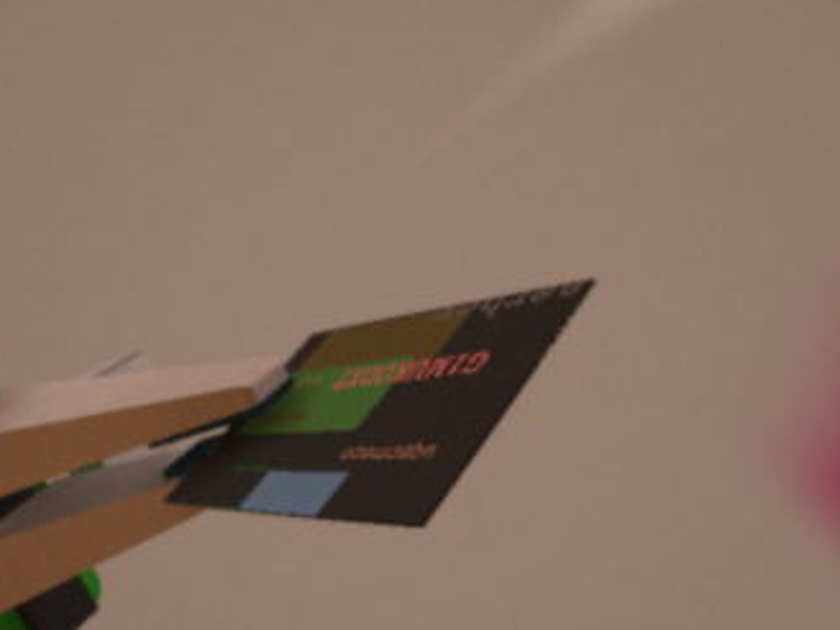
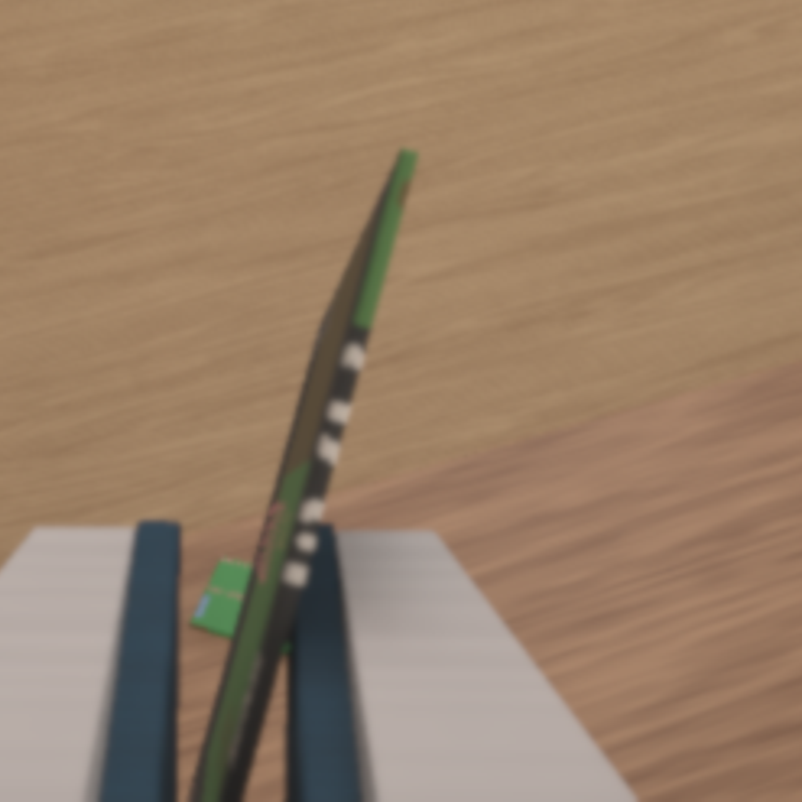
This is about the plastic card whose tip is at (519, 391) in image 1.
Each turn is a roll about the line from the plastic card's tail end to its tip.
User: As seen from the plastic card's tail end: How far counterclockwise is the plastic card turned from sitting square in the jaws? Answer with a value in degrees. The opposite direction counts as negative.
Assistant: -16
